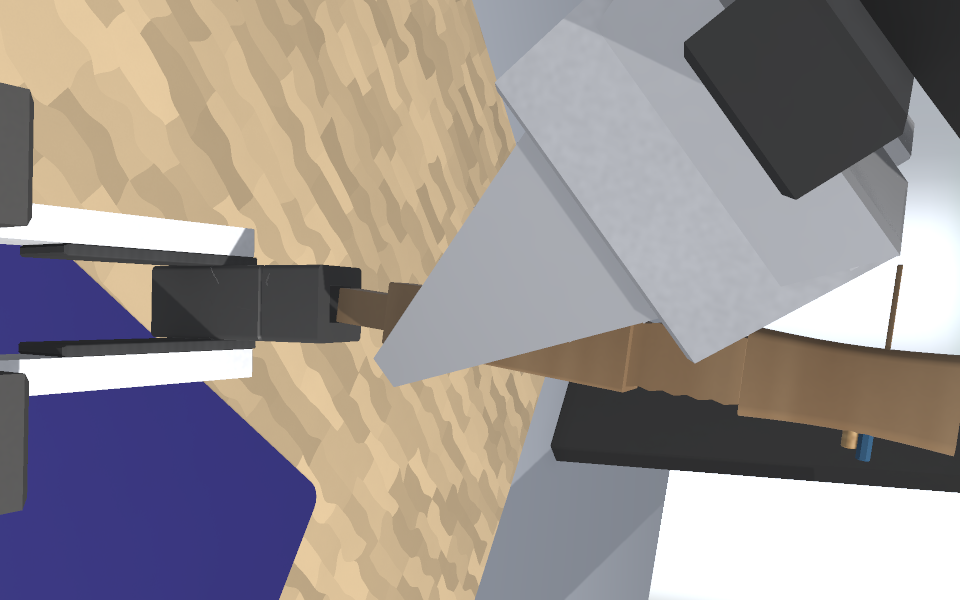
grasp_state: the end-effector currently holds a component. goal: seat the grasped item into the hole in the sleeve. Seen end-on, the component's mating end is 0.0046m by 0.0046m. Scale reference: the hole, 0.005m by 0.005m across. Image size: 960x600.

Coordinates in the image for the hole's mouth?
(340, 304)

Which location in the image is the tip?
(347, 304)

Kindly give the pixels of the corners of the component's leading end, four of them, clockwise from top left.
(339, 287), (359, 288), (355, 321), (335, 321)

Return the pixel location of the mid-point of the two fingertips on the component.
(428, 340)

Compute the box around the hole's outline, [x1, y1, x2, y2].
[329, 285, 351, 323]

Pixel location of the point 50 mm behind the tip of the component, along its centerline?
(724, 367)

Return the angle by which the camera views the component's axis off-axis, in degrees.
54.6°

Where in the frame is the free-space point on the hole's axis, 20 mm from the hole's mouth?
(474, 306)

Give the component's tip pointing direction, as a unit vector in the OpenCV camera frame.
[-0.89, -0.13, 0.44]

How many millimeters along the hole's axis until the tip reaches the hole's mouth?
1 mm

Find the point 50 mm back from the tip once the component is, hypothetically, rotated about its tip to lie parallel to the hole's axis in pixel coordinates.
(731, 310)

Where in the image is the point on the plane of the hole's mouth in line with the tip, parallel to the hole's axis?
(340, 304)

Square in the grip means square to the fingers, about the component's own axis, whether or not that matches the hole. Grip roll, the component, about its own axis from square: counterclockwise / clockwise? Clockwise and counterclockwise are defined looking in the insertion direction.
clockwise

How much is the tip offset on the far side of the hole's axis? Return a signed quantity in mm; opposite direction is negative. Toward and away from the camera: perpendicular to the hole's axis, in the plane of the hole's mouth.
0

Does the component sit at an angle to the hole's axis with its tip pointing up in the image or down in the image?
up

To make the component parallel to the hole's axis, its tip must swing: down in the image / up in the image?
down

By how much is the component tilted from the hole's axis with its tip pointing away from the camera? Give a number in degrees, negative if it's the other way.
2.2
